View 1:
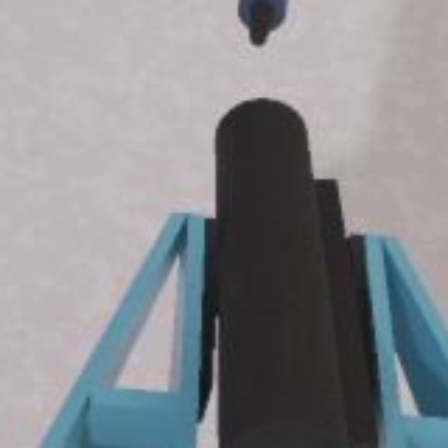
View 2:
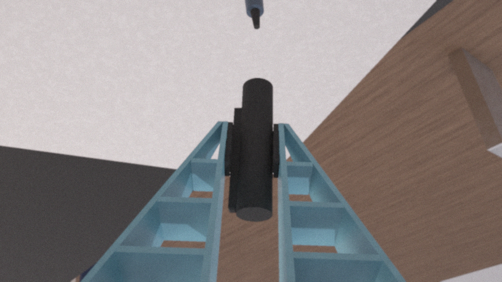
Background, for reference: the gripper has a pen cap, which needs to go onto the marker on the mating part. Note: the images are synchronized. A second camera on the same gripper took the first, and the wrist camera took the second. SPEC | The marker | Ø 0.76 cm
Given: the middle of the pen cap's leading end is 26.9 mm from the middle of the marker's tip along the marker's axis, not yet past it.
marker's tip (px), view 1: (258, 39)
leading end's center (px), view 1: (261, 136)
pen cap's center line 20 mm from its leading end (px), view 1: (269, 249)
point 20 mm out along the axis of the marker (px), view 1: (247, 118)
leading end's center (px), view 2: (257, 87)
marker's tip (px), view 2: (256, 27)
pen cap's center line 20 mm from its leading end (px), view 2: (256, 135)
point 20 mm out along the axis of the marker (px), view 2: (261, 67)
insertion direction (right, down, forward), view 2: [-0.07, -0.85, 0.53]
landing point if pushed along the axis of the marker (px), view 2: (252, 31)
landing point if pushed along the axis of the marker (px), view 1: (273, 27)
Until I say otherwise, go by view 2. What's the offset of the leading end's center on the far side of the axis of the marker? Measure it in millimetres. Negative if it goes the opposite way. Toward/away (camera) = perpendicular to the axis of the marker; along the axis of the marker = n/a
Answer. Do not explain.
2
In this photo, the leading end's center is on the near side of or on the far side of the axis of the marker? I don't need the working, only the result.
far side
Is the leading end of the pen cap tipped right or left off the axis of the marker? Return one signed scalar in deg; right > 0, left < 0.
6
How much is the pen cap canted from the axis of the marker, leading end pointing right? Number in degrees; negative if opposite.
6
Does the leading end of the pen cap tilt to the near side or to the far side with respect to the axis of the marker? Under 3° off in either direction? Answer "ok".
ok
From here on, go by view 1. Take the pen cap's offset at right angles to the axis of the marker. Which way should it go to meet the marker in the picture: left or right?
Left
